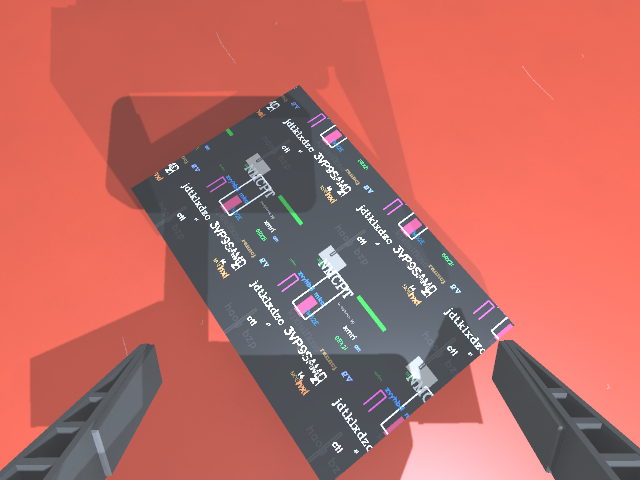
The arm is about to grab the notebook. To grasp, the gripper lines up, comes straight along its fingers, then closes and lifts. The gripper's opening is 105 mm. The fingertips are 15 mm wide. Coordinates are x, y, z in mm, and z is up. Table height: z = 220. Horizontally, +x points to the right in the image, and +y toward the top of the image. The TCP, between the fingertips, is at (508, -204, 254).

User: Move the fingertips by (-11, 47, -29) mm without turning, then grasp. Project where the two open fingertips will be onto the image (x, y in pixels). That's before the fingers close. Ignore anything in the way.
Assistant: (176, 248) and (424, 245)

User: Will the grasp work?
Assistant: No.

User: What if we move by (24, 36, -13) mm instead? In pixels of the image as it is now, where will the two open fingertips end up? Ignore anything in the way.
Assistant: (249, 261) and (530, 258)

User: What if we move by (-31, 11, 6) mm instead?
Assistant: (55, 325) and (394, 321)
